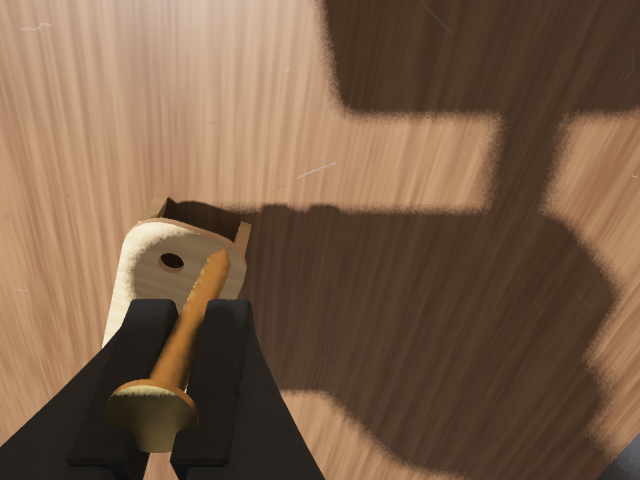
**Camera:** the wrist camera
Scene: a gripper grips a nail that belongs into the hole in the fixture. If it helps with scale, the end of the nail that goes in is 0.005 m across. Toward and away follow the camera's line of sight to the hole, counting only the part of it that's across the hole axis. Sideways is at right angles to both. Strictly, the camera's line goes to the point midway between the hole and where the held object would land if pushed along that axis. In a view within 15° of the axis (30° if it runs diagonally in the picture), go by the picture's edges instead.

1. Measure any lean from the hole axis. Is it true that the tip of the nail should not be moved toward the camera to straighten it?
No
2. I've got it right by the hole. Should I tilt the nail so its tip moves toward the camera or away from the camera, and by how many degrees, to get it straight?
Tip toward the camera, 8°
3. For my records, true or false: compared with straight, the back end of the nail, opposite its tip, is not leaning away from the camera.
True
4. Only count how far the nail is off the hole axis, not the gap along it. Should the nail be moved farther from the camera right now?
Yes
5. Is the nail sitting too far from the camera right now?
No
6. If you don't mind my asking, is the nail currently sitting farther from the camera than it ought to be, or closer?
closer
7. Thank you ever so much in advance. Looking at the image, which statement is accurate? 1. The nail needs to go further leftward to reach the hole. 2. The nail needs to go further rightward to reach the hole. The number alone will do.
1
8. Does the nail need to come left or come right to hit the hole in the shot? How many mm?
Left, 10.1 mm
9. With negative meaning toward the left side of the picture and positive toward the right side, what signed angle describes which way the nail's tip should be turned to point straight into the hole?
-4°
